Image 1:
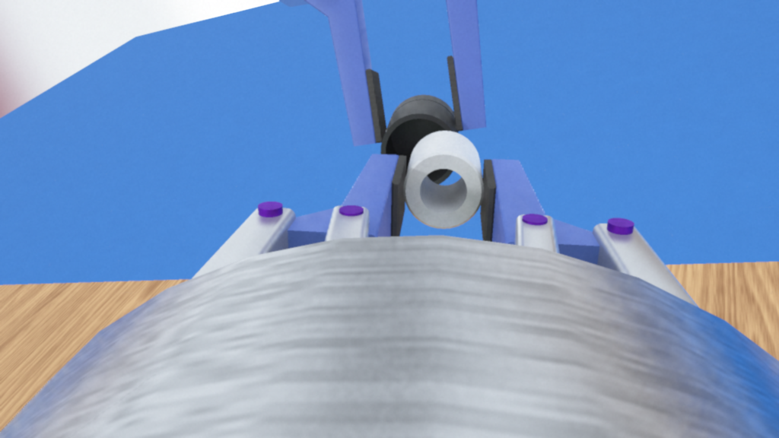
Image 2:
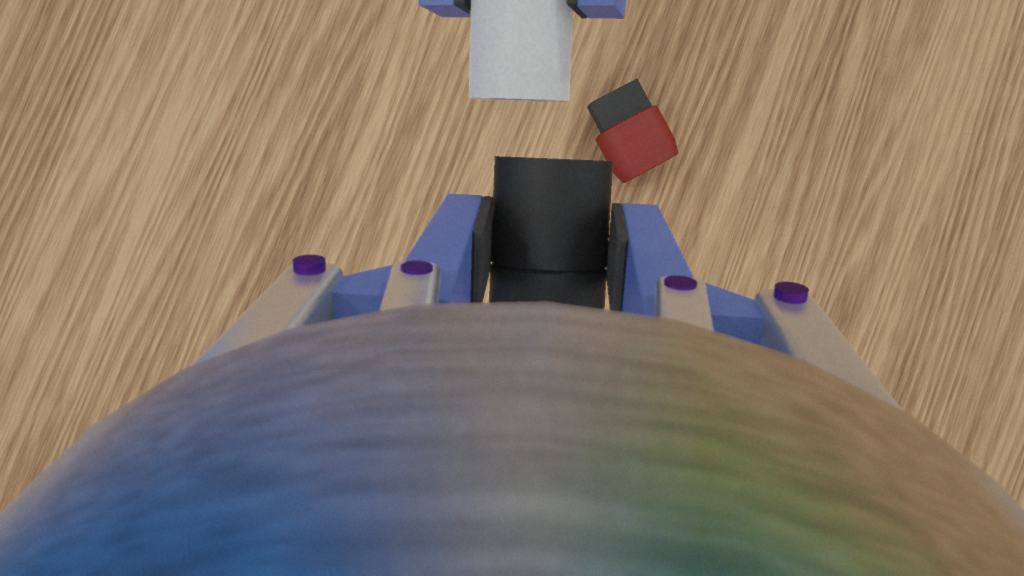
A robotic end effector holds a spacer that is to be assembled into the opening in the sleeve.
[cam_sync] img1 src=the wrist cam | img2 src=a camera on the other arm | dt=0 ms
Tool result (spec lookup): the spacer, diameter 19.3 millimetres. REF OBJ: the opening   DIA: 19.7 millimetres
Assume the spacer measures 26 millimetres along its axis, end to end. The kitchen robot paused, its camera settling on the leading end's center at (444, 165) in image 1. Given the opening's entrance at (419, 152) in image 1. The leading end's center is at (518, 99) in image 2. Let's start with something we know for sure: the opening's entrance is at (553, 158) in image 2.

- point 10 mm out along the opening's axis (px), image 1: (417, 161)
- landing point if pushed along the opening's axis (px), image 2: (516, 157)
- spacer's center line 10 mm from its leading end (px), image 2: (520, 46)
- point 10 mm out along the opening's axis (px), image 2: (556, 105)

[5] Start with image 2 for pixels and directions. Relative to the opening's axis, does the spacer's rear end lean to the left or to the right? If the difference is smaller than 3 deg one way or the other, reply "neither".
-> neither

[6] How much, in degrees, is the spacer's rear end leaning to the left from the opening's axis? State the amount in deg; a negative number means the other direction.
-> 0
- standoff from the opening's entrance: 10.9 mm

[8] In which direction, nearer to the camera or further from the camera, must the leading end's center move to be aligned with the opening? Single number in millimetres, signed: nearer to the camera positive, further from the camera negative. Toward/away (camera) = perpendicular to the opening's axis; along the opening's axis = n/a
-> 2.0

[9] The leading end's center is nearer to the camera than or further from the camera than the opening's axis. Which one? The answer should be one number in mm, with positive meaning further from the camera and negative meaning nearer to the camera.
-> 2.0
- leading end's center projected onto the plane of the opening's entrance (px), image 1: (445, 154)
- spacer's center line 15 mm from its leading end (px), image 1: (443, 179)

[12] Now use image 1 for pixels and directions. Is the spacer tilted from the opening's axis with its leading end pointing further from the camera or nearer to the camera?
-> further

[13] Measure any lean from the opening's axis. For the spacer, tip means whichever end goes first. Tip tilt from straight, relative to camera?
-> 2° away from the camera.
